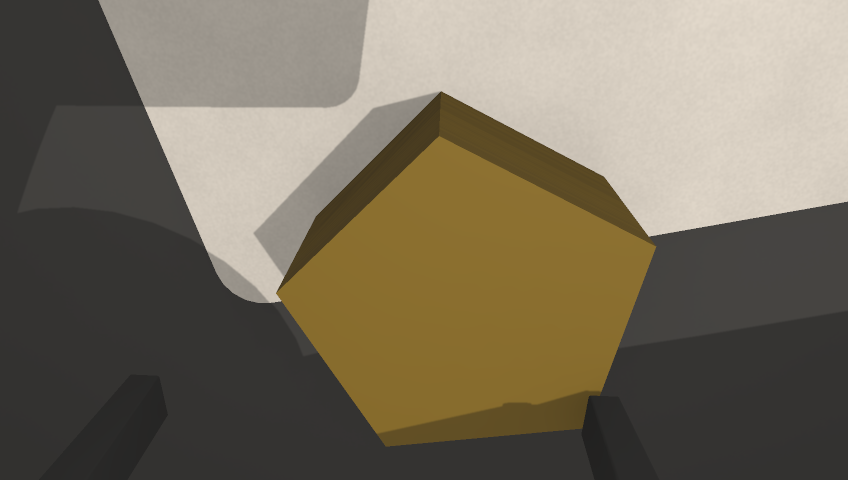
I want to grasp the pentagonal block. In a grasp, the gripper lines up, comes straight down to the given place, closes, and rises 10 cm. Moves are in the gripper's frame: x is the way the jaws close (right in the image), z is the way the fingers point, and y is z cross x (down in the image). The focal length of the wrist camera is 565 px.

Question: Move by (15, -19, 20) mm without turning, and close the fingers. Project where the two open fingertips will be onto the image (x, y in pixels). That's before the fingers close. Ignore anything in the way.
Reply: (268, 256) and (654, 271)

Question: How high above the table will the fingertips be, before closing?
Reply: 13 mm

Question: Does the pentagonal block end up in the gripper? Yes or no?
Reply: Yes
